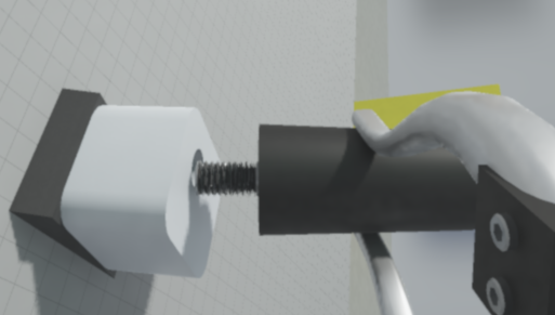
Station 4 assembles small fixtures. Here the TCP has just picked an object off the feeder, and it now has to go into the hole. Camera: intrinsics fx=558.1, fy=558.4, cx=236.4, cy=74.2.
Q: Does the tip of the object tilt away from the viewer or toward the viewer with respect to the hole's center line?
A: toward
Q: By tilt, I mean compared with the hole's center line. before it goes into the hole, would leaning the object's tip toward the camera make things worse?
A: yes
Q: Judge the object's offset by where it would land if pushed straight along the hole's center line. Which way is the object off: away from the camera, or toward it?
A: toward
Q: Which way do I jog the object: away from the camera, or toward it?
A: away
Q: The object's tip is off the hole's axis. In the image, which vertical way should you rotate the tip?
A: Up
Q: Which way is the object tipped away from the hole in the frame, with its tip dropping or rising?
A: dropping
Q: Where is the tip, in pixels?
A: (197, 178)
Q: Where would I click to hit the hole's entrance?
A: (197, 168)
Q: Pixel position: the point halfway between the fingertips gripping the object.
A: (361, 170)
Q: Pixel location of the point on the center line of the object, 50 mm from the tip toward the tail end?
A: (379, 179)
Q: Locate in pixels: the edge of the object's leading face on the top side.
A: (197, 160)
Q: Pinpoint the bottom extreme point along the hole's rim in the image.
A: (196, 188)
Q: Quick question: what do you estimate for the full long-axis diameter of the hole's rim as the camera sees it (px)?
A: 39 px
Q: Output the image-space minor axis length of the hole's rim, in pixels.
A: 12 px
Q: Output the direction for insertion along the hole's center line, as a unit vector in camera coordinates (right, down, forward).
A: [-0.97, -0.01, 0.24]
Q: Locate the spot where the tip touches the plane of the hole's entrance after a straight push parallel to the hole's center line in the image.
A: (193, 178)
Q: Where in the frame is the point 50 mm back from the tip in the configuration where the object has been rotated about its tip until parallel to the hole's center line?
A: (383, 188)
